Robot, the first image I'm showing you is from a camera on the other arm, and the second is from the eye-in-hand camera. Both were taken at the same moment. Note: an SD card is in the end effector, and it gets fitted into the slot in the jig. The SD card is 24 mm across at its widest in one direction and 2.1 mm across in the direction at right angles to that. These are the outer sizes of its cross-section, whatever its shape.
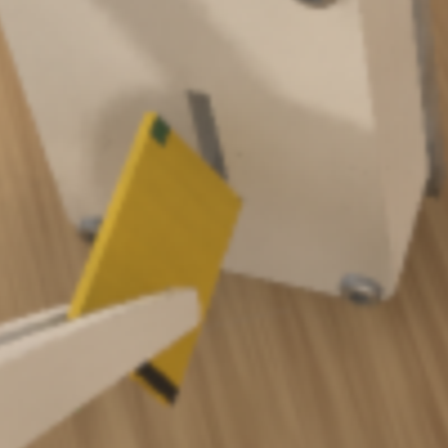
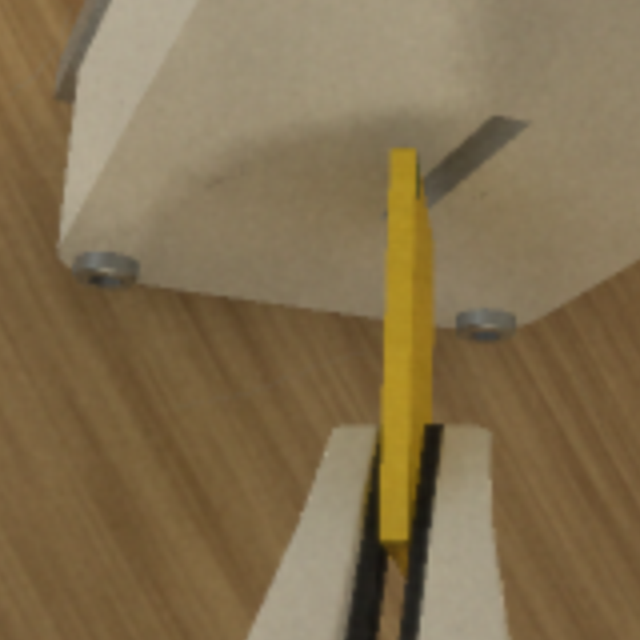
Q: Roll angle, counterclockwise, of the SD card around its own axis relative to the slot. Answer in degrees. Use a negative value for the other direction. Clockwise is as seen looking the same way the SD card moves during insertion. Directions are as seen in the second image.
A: 27

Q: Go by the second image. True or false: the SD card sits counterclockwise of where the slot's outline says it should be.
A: True.
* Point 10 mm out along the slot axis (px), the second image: [447, 282]
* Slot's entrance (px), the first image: [207, 137]

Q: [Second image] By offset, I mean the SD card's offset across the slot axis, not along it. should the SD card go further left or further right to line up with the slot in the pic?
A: further right

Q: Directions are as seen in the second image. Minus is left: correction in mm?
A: 3.0 mm
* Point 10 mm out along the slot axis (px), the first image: [185, 198]
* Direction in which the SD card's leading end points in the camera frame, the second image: [0.00, -0.95, 0.32]

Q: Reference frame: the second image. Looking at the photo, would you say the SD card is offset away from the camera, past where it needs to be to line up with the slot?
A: Yes

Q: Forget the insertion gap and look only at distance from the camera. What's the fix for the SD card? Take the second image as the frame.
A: Move it toward the camera.
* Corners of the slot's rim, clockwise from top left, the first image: [185, 89], [208, 93], [229, 182], [207, 177]
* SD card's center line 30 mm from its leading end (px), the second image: [406, 540]
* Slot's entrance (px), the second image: [449, 173]
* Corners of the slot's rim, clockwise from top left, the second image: [379, 217], [493, 115], [532, 122], [413, 222]
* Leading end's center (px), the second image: [414, 201]

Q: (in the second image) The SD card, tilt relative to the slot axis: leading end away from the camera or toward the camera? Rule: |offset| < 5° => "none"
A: none
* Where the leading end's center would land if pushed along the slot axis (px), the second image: [414, 184]
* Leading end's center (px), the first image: [195, 157]
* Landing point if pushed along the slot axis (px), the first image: [199, 147]
